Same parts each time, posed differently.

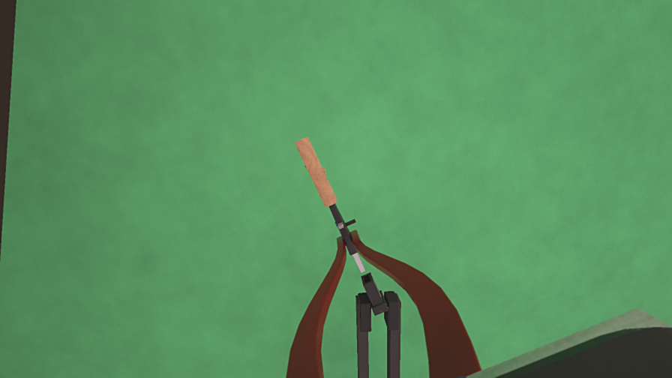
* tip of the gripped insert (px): [362, 269]
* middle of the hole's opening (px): [366, 278]
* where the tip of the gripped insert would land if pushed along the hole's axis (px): [366, 278]

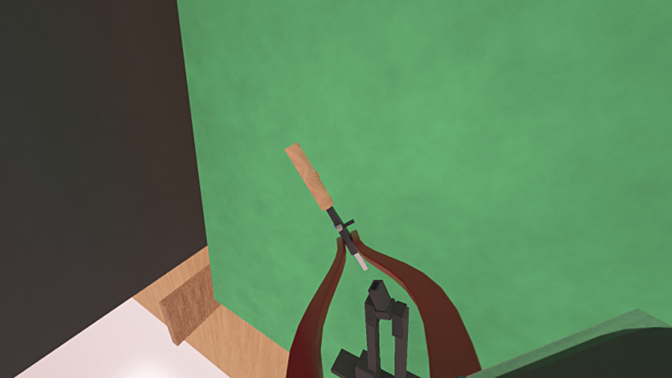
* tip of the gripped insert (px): [365, 267]
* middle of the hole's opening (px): [375, 285]
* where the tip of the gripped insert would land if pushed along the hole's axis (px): [374, 287]
